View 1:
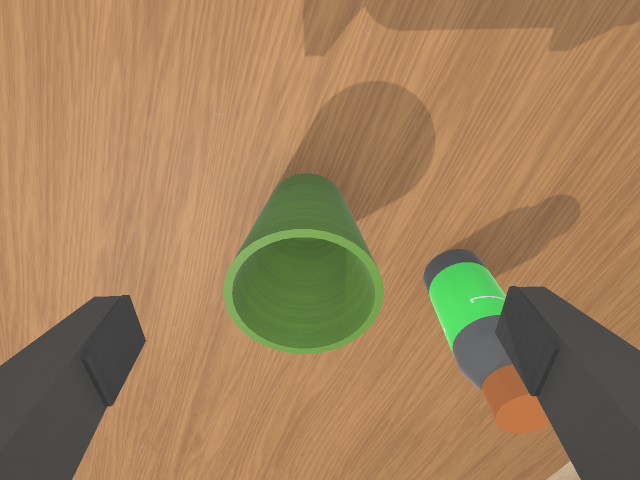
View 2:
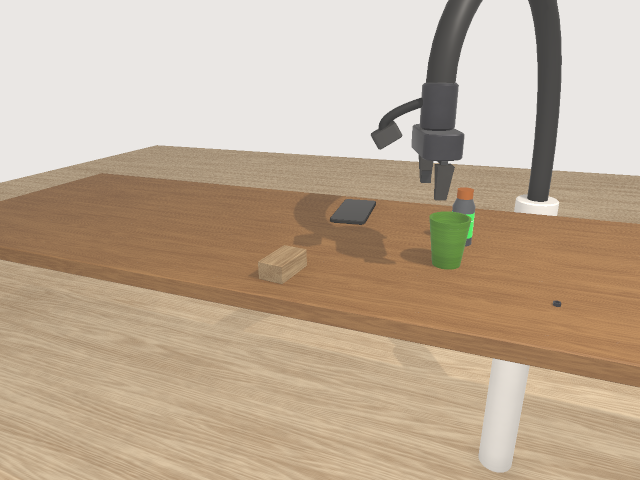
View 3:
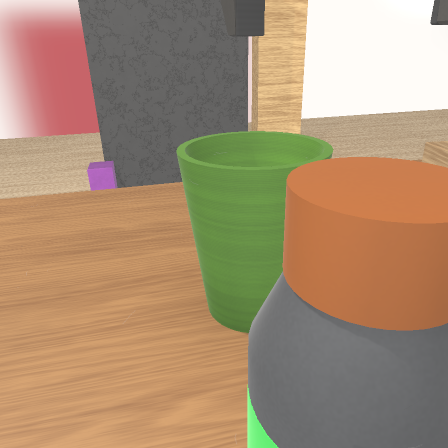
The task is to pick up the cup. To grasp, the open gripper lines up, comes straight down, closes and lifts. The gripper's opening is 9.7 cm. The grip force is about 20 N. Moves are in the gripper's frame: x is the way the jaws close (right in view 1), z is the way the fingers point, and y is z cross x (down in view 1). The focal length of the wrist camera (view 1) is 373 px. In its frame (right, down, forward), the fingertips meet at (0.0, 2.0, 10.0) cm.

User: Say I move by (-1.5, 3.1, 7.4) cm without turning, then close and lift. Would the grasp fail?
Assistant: No.

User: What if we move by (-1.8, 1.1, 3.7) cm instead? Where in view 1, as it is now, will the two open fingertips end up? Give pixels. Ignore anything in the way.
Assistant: (136, 271) and (401, 265)

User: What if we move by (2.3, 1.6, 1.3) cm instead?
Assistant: (242, 325) and (543, 318)

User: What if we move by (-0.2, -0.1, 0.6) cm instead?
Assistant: (137, 300) and (483, 292)
